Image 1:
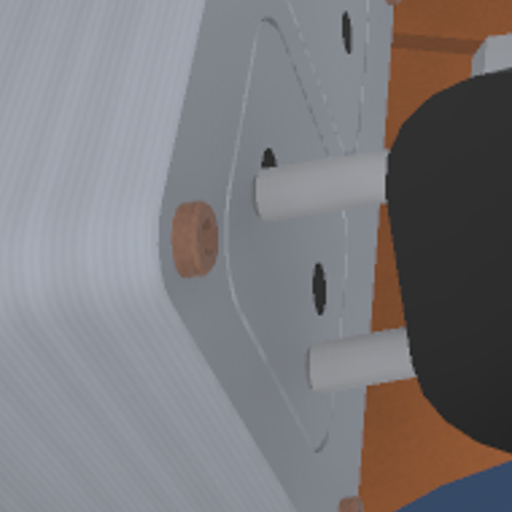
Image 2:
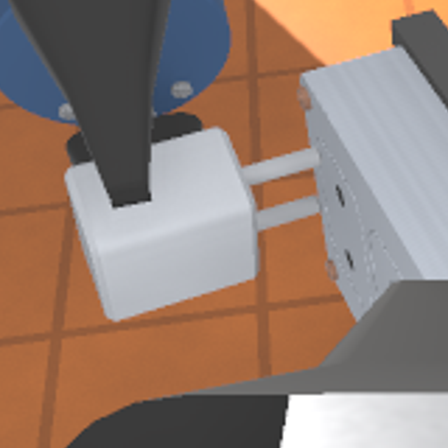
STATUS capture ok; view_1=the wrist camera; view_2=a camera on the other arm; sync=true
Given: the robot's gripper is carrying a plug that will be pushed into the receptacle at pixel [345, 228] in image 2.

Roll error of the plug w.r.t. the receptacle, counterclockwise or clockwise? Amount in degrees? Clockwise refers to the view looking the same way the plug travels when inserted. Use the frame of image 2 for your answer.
18.2 degrees clockwise
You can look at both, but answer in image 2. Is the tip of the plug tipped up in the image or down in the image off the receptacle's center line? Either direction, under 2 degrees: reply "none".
none
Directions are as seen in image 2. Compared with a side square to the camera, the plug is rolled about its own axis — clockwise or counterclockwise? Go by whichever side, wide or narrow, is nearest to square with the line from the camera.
counterclockwise
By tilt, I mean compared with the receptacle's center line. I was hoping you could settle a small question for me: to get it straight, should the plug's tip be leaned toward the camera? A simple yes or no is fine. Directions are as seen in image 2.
Yes
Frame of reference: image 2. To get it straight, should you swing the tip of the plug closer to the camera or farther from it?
closer
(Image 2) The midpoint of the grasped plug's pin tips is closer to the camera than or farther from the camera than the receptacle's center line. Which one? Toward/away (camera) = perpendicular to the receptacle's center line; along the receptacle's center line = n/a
farther
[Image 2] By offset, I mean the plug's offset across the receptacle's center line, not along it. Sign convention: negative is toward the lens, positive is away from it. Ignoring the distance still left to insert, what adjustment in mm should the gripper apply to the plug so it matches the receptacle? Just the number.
-2.9
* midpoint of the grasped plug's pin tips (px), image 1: (285, 285)
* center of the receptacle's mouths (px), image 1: (296, 235)
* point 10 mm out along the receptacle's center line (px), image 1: (403, 222)
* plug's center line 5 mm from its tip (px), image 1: (344, 276)
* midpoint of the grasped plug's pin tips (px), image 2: (318, 180)
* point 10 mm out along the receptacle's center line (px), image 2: (302, 241)
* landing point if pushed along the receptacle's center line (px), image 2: (326, 177)
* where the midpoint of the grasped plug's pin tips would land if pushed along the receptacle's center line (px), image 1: (261, 288)
